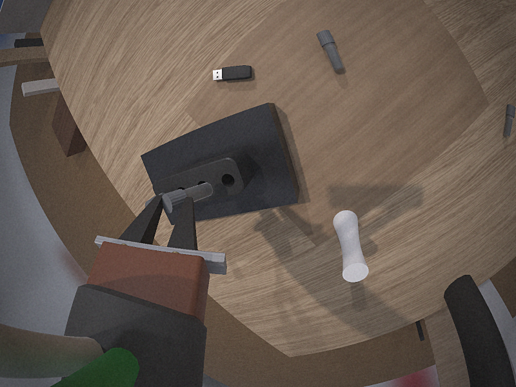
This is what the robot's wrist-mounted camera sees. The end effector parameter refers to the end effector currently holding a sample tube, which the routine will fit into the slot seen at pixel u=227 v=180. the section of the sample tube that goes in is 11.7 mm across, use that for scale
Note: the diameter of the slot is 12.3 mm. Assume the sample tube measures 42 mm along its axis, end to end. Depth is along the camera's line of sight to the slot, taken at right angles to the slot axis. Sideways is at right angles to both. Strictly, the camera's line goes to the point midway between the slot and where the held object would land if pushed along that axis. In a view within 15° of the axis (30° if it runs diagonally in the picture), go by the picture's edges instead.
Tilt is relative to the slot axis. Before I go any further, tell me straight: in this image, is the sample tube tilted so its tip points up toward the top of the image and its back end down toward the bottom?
No

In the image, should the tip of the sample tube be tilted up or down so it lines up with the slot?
up

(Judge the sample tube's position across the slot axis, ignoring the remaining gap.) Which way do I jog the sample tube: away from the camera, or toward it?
toward

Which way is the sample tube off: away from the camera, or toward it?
away

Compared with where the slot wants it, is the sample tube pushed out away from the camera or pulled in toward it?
Pushed out

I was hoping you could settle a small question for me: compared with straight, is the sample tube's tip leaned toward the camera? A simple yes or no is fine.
Yes

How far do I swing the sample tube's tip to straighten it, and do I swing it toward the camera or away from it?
12°, away from the camera

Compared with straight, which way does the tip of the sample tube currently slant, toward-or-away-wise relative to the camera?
Toward the camera
